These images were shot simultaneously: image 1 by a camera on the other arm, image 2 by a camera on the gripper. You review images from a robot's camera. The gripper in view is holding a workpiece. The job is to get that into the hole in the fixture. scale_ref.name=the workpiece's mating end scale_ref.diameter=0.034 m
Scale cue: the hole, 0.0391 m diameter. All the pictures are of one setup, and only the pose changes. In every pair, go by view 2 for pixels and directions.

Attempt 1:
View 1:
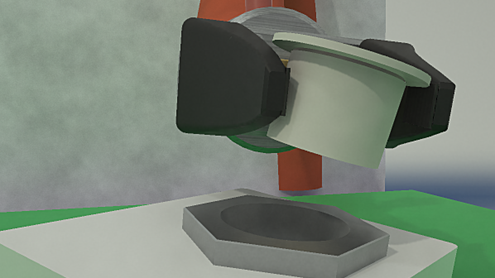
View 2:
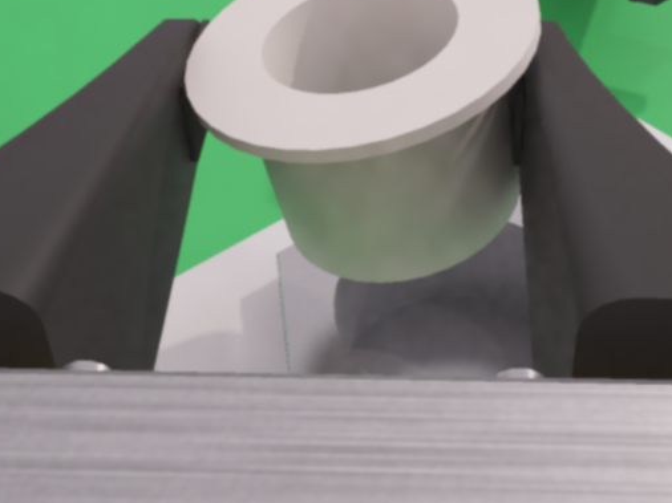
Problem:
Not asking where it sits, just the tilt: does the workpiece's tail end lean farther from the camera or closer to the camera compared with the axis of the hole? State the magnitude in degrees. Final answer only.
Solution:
0.9 degrees closer
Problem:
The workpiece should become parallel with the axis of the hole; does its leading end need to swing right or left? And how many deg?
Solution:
10.8 degrees left
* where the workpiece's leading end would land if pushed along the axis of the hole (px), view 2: (403, 298)

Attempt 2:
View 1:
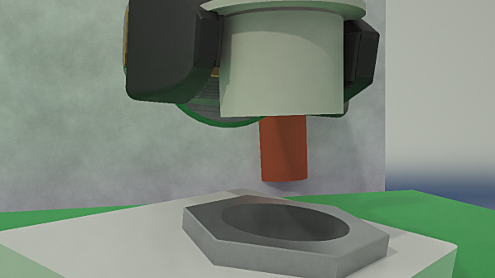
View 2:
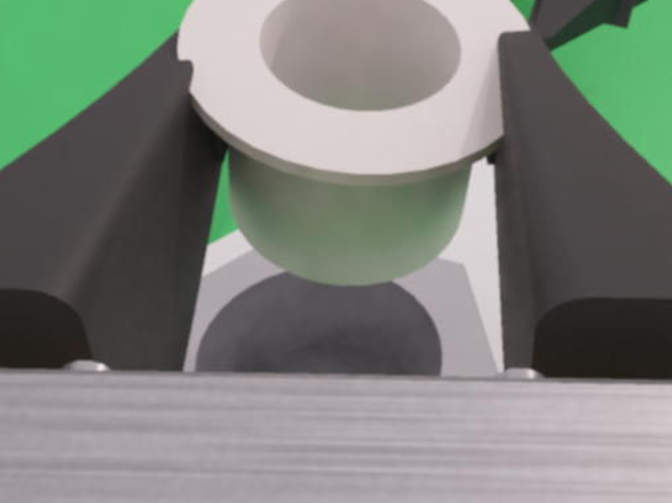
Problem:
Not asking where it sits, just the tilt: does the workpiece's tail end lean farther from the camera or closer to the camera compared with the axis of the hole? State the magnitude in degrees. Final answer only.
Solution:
6.9 degrees closer
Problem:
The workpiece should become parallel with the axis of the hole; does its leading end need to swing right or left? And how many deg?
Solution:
5.4 degrees right
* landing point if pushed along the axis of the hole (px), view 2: (354, 337)
